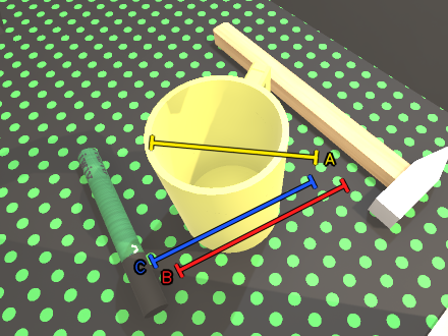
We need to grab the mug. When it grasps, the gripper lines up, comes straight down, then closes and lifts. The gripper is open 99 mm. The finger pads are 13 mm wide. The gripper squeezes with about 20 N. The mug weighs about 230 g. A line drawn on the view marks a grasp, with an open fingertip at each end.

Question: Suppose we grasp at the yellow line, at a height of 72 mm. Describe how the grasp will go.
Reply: It's held firmly, and lifts cleanly.
